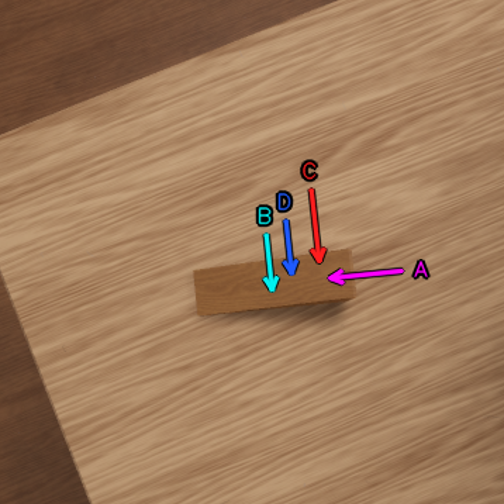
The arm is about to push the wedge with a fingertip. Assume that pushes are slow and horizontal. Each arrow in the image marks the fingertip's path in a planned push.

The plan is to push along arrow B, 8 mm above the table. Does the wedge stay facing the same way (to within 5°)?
No.

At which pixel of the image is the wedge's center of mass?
(292, 282)

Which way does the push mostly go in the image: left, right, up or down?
down
